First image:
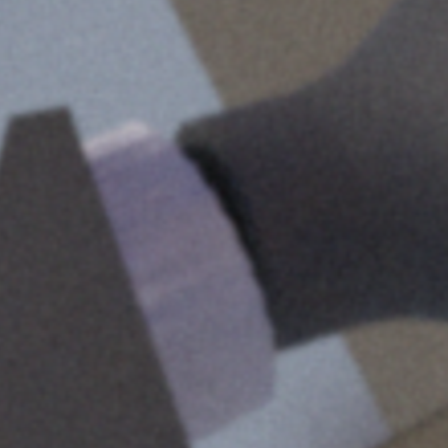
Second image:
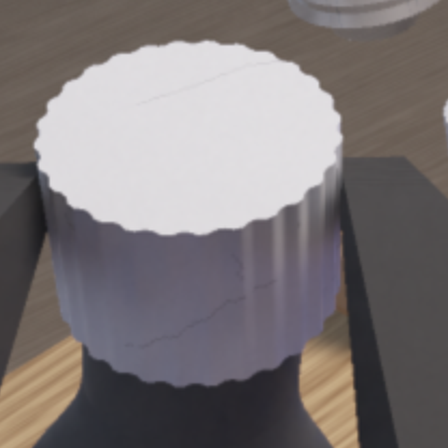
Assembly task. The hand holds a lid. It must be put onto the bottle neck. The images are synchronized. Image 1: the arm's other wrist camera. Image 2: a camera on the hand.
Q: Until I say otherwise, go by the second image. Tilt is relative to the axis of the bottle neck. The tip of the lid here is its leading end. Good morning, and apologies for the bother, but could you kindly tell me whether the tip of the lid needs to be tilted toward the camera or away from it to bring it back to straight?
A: Toward
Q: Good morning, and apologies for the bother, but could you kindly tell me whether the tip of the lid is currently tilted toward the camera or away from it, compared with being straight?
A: Away
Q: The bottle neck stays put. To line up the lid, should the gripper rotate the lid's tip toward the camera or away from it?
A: Rotate the tip 6° toward the camera.
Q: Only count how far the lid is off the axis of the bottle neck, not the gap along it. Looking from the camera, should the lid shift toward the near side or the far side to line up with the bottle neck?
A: Far side
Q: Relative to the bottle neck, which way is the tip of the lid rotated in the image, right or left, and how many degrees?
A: Right, 5 degrees
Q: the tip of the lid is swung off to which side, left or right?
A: right
